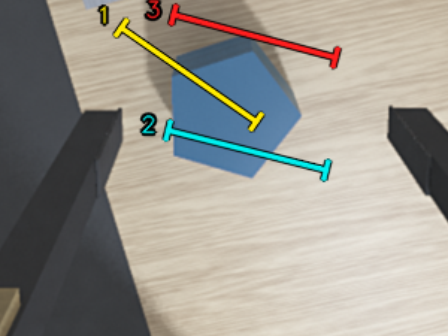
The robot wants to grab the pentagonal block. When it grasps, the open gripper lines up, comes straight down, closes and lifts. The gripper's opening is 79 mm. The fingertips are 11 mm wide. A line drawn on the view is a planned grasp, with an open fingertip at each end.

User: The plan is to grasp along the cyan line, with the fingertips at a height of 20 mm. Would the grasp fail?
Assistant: No.
